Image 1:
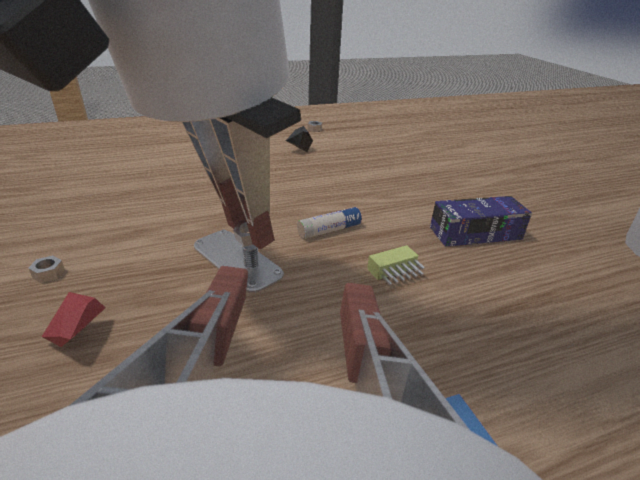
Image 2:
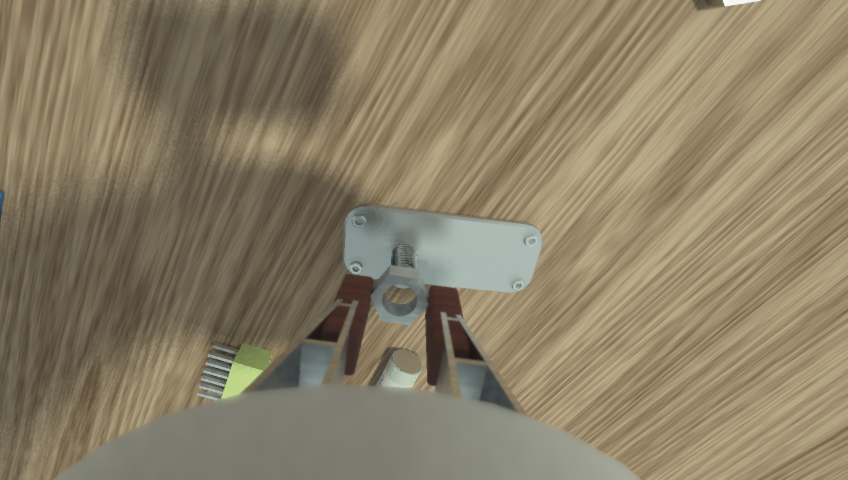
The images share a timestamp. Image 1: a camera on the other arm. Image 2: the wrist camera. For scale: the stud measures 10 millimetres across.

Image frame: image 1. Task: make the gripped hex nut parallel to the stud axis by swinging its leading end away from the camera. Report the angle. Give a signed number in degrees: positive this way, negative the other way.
-8
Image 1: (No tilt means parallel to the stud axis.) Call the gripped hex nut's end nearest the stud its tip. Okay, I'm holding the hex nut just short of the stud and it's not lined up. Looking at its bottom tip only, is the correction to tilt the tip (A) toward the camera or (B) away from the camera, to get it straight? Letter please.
A
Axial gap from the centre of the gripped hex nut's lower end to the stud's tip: 7 mm
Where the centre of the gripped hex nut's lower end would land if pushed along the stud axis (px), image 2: (401, 277)
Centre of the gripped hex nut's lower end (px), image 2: (400, 289)
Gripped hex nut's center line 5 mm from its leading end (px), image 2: (400, 295)
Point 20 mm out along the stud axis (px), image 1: (248, 219)
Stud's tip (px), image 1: (250, 245)
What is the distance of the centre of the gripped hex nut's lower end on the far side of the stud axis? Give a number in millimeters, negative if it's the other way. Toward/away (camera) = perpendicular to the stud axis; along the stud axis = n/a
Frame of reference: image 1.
-1
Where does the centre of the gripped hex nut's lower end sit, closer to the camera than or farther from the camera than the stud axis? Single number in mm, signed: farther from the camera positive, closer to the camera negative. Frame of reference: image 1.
-1
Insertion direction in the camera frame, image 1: [-0.04, 0.83, 0.55]
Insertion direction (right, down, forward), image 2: [-0.02, -0.50, 0.86]
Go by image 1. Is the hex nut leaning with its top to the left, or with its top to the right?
Top to the left
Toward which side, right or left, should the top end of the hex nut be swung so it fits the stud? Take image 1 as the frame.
right
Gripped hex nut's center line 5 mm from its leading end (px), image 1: (248, 231)
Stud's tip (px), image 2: (403, 277)
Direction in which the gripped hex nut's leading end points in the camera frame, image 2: [-0.01, -0.31, 0.95]
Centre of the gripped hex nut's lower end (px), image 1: (250, 237)
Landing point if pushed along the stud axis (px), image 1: (250, 246)
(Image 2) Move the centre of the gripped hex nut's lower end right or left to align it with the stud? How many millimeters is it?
Right, 1 mm
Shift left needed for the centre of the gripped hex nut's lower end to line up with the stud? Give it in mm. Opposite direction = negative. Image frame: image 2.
-1
